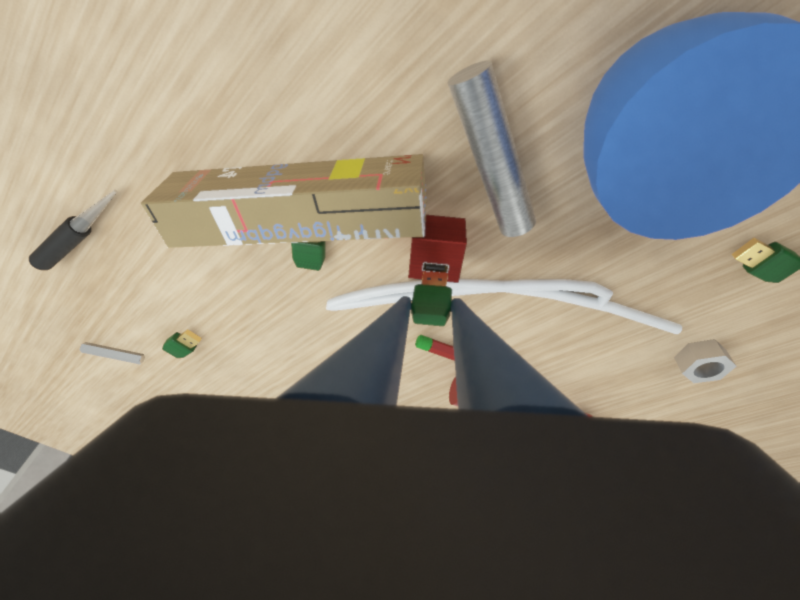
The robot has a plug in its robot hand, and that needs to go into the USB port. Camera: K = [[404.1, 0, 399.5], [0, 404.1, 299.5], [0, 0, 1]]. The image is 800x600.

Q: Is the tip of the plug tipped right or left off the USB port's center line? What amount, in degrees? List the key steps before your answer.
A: Tip at [435, 275]
30 mm back along its center line: [429, 318]
If it were straight, that would be at [433, 318]
The difference has a component of 4.3 px left
At about 2.27 px/mm, that's 4.3 / 2.27 = 1.9 mm
Its tail end leans asin(1.9 / 30) = 4° that way, so its tip points right
Final answer: Right, 4°

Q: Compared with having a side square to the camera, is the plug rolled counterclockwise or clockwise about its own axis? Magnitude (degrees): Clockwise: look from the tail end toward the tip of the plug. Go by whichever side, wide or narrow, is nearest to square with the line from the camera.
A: Counterclockwise, 4°

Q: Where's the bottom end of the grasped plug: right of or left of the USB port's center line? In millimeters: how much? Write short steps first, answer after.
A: Tip at [435, 275], USB port at [435, 267]
Gap along the axis ≈ 6.8 mm
Pushed straight in, it lands at [435, 266]
Its miss has a component of 0.1 px right
Scale that way ≈ 1.98 px/mm
Offset = 0.1 / 1.98 = 0.1 mm
Final answer: Right, 0.1 mm

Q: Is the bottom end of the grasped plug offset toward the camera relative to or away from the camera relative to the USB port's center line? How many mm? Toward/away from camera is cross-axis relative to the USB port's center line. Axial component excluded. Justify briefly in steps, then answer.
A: Tip at [435, 275], USB port at [435, 267]
Gap along the axis ≈ 6.8 mm
Pushed straight in, it lands at [435, 266]
Its miss has a component of 1.5 px toward the camera
Scale that way ≈ 1.54 px/mm
Offset = 1.5 / 1.54 = 1.0 mm
Final answer: Toward, 1.0 mm

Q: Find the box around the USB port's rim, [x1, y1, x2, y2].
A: [422, 262, 448, 272]

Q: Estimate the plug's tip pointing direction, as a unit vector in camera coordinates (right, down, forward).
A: [0.15, -0.68, 0.71]
